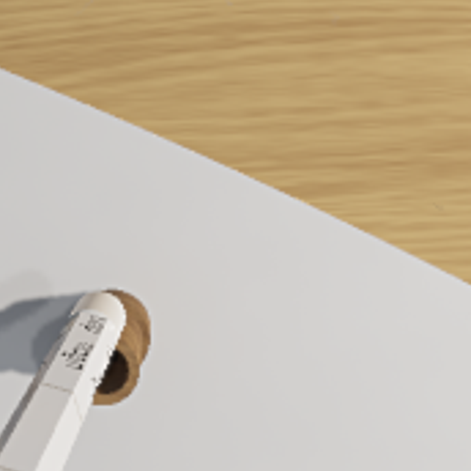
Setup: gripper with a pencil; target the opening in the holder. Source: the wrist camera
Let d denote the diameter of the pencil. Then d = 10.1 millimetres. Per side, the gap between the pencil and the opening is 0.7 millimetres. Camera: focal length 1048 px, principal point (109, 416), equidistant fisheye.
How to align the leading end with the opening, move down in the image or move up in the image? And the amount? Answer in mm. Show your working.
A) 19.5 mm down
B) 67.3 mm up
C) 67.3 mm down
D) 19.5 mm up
Leading end at (100, 314), opening at (102, 370)
Gap along the axis ≈ 30.5 mm
Pushed straight in, it lands at (108, 287)
Its miss has a component of 83.8 px up in the image
Scale that way ≈ 4.3 px/mm
Offset = 83.8 / 4.3 = 19.5 mm
Answer: A
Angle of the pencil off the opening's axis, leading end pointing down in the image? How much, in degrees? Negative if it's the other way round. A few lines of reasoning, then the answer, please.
Leading end at (100, 314)
50 mm back along its center line: (50, 412)
If it were straight, that would be at (81, 383)
The difference has a component of 30.6 px down in the image
At about 6.33 px/mm, that's 30.6 / 6.33 = 4.8 mm
Its tail end leans asin(4.8 / 50) = 6° that way, so its leading end points up in the image
Answer: -6
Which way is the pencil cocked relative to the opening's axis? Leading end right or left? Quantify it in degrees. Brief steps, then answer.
Leading end at (100, 314)
50 mm back along its center line: (50, 412)
If it were straight, that would be at (81, 383)
The difference has a component of 31.2 px left
At about 6.57 px/mm, that's 31.2 / 6.57 = 4.7 mm
Its tail end leans asin(4.7 / 50) = 5° that way, so its leading end points right
Answer: Right, 5 deg
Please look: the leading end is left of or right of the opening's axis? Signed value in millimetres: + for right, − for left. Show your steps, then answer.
Leading end at (100, 314), opening at (102, 370)
Gap along the axis ≈ 30.5 mm
Pushed straight in, it lands at (108, 287)
Its miss has a component of 5.4 px right
Scale that way ≈ 4.4 px/mm
Offset = 5.4 / 4.4 = 1.2 mm
Answer: 1.2
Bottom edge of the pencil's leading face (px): (100, 334)
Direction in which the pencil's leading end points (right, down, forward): [0.14, -0.39, 0.91]
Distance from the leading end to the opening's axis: 19.5 mm
